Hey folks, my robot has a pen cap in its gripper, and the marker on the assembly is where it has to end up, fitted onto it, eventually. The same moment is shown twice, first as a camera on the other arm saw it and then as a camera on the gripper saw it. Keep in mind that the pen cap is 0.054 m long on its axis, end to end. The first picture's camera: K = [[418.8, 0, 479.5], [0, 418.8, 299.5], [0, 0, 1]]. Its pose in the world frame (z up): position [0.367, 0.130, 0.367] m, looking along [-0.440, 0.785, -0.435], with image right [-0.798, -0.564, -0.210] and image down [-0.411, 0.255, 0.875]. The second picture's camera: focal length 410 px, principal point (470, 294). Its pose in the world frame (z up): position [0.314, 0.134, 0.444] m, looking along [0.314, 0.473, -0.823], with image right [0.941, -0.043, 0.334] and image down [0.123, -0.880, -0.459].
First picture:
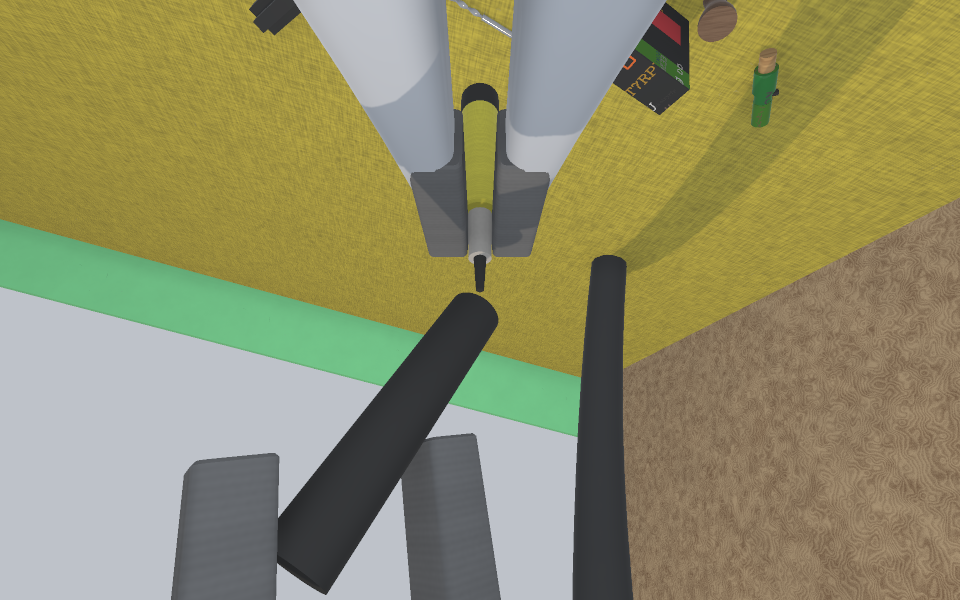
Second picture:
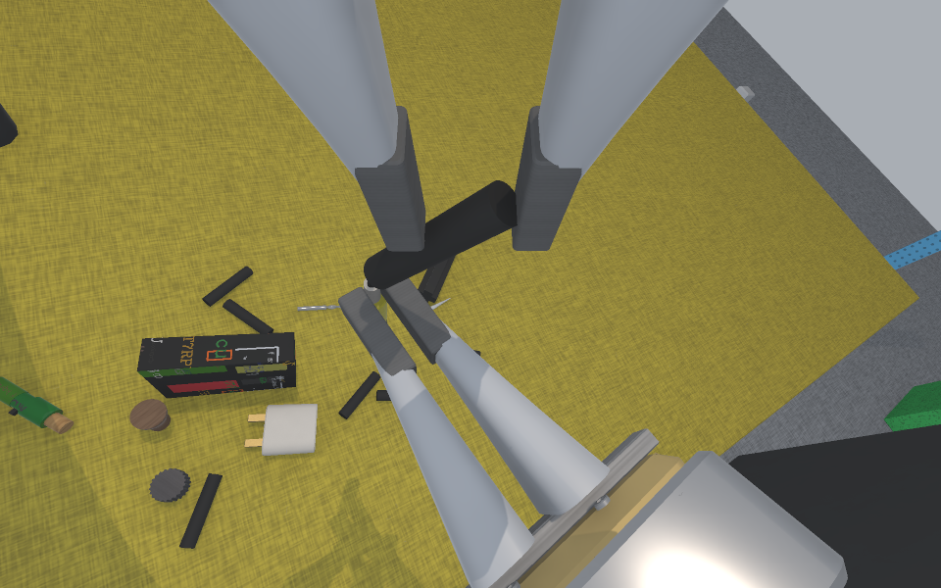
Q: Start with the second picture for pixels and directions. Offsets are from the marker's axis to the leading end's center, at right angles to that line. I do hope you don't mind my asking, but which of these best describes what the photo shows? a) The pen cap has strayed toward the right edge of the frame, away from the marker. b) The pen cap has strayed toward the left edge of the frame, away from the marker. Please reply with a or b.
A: a
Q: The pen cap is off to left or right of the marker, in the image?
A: Right
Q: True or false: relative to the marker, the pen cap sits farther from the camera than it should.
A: False
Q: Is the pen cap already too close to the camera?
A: Yes
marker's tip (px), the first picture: (480, 290)
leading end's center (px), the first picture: (475, 312)
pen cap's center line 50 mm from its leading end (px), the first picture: (314, 537)
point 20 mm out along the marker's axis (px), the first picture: (480, 372)
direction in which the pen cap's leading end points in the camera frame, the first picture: [0.43, -0.60, 0.67]
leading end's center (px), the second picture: (379, 272)
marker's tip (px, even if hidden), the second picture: (371, 274)
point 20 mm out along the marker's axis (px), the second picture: (369, 248)
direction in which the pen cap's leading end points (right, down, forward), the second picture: [-0.68, 0.25, 0.68]
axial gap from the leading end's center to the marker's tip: 8 mm
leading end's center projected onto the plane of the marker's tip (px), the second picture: (379, 281)
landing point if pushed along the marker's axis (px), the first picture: (475, 282)
